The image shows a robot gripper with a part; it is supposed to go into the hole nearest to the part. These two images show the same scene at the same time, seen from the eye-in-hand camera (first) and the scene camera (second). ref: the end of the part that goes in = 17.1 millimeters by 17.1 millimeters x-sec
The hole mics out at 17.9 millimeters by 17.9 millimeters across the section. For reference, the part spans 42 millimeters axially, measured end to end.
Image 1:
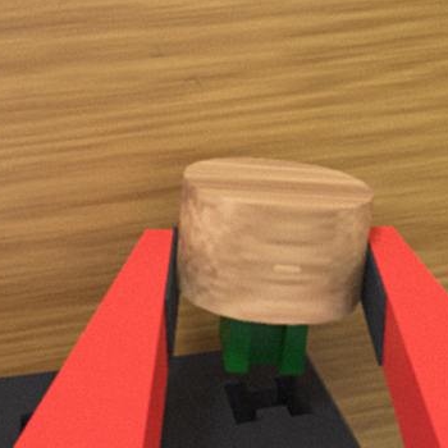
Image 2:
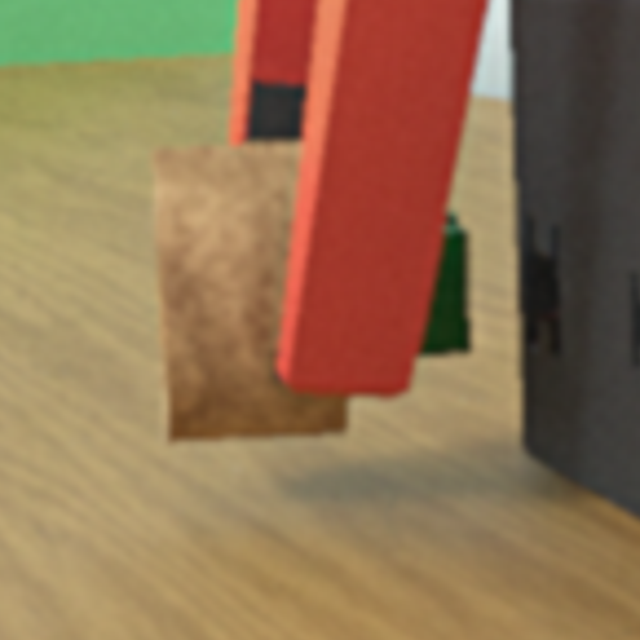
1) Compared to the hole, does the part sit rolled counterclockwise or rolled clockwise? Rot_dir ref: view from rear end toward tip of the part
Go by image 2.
clockwise

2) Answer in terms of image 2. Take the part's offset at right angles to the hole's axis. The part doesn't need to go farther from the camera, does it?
Yes, it does.

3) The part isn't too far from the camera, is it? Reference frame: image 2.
No, it isn't.

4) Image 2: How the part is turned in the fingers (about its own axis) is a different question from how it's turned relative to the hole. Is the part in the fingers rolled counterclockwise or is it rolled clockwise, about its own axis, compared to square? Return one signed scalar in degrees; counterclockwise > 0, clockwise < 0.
6.3

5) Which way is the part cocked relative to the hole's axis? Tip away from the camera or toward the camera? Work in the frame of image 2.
toward

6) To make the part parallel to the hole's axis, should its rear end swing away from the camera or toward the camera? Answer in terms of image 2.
toward

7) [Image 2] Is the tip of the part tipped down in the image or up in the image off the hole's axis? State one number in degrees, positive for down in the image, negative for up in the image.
1.1

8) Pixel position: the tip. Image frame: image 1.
[258, 356]

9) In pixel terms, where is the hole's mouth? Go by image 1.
[266, 396]

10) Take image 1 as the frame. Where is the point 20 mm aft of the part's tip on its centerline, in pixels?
[267, 274]

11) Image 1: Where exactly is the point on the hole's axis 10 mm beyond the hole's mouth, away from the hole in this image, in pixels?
[265, 357]

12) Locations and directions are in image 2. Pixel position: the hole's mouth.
[541, 286]

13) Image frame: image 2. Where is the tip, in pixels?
[464, 281]

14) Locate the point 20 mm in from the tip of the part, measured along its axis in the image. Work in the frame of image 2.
[318, 287]

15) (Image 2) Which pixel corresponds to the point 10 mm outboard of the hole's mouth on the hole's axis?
[471, 290]

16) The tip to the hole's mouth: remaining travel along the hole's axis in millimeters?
11.4 mm

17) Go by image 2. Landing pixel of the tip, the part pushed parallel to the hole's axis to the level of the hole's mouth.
[544, 276]

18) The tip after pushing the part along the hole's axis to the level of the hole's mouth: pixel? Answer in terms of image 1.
[260, 400]

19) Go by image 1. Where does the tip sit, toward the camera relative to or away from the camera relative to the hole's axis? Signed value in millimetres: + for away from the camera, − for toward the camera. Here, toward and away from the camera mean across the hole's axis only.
-1.9

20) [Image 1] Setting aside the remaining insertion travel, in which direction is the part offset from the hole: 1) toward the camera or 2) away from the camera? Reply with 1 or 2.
1
